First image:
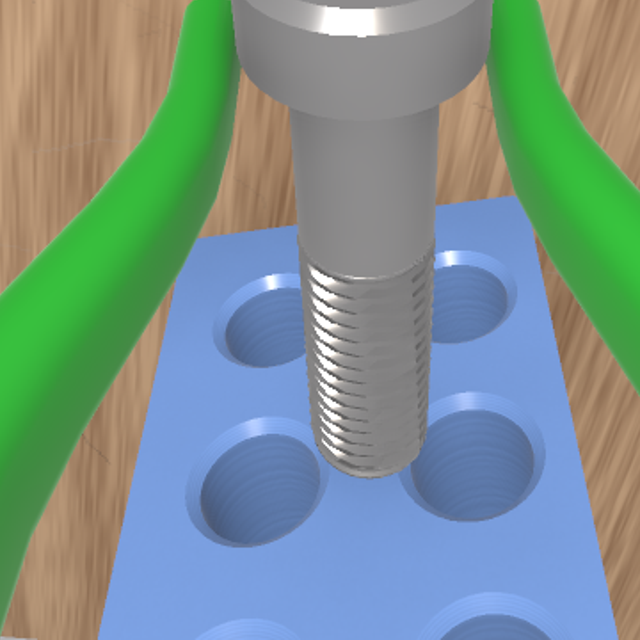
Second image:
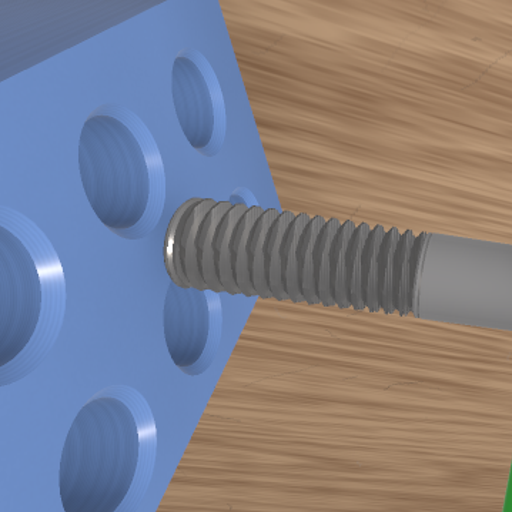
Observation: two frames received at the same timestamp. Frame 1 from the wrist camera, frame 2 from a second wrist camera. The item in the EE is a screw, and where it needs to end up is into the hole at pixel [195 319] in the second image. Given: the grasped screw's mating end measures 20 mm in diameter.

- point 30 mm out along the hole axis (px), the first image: (445, 321)
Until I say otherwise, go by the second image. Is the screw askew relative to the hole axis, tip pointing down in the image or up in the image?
up
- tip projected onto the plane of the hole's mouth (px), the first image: (371, 434)
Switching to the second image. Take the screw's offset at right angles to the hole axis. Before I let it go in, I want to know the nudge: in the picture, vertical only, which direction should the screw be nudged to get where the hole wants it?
Down
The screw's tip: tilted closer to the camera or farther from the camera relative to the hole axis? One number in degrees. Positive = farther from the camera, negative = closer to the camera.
0
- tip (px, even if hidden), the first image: (369, 426)
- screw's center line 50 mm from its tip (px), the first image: (366, 222)
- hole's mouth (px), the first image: (470, 453)
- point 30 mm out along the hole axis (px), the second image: (337, 310)
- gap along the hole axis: 1.9 mm
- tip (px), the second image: (189, 241)
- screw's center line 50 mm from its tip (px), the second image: (428, 275)
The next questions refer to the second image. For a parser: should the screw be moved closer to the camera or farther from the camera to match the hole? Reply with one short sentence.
It should be moved farther from the camera.
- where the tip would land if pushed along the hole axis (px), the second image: (179, 242)
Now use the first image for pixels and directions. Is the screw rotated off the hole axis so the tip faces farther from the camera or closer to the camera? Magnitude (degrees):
farther, 8 degrees
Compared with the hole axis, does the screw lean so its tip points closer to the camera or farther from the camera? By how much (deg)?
farther, 8 degrees
